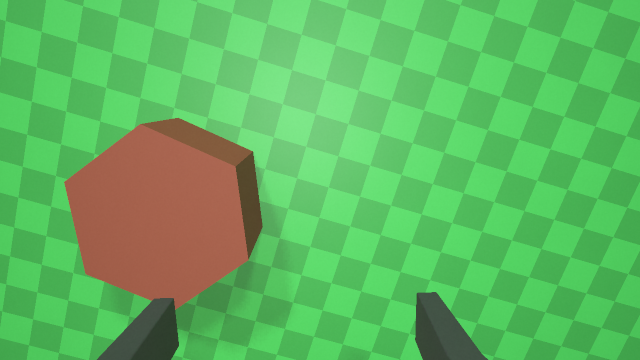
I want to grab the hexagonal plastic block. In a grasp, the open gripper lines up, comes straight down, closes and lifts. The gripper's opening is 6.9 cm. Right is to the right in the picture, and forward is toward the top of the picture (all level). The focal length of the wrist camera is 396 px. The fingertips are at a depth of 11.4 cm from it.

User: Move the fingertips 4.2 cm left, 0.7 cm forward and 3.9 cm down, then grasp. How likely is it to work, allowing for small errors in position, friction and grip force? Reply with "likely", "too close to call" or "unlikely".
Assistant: likely
